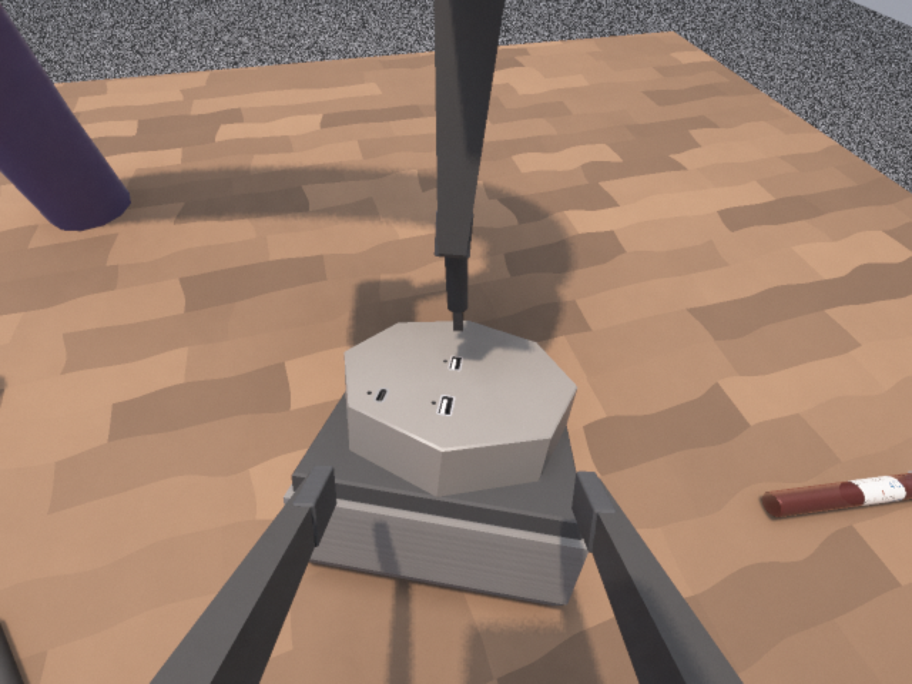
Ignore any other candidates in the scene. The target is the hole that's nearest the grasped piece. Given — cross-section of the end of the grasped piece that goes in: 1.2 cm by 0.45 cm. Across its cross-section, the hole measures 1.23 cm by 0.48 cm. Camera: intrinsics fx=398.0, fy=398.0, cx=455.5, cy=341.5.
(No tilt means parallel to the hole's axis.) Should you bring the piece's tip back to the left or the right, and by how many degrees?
The left, 6°
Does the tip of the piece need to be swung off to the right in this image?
No.
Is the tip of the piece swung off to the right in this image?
Yes.
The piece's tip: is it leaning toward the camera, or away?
away
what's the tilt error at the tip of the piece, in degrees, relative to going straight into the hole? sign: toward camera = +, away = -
-19°
